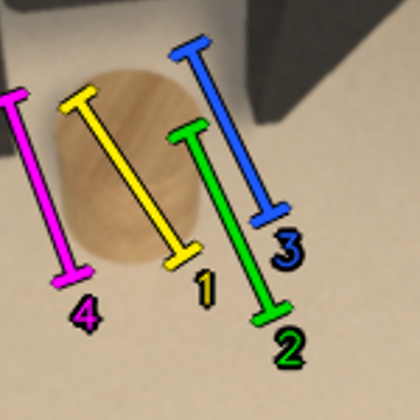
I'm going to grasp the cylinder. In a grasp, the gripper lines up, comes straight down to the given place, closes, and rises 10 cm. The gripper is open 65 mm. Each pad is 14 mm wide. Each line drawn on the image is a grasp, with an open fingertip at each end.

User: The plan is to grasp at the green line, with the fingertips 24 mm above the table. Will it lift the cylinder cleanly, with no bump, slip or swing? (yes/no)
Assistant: no
